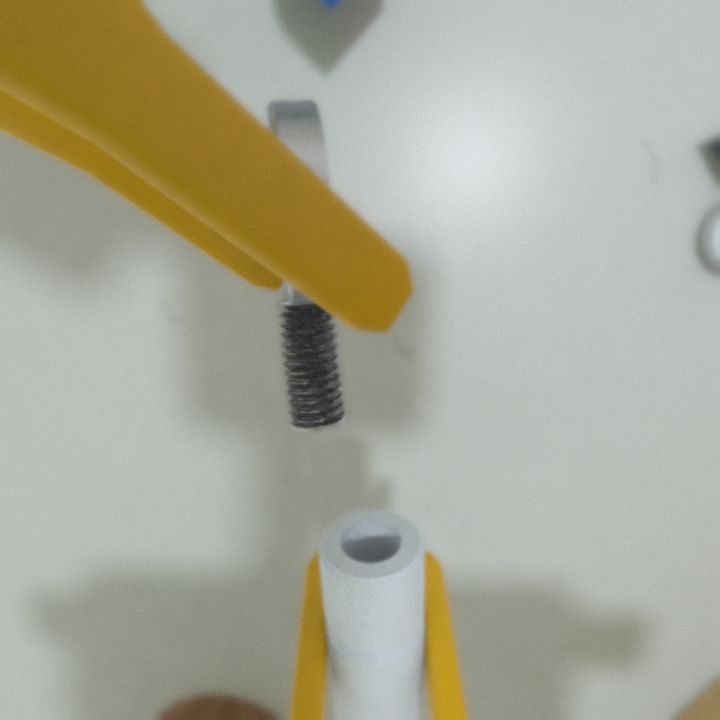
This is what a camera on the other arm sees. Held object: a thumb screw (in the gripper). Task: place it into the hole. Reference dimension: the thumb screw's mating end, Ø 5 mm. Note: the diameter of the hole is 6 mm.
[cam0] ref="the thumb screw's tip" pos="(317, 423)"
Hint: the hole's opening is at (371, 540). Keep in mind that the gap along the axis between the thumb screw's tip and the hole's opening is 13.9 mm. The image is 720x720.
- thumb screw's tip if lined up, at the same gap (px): (364, 412)
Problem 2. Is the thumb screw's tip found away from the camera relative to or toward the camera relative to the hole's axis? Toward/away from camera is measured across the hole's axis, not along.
toward
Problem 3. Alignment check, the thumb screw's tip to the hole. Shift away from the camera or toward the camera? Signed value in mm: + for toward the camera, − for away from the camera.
-1.4
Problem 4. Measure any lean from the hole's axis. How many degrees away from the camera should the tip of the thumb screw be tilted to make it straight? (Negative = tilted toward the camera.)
10°
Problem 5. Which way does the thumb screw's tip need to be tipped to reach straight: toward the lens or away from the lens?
Away from the lens, by 10°.
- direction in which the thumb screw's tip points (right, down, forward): [0.08, 0.98, 0.17]
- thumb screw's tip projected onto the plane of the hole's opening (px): (329, 553)
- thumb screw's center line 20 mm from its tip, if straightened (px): (295, 168)
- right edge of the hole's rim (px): (401, 537)
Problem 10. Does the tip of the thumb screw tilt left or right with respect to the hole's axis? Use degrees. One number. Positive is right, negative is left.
1
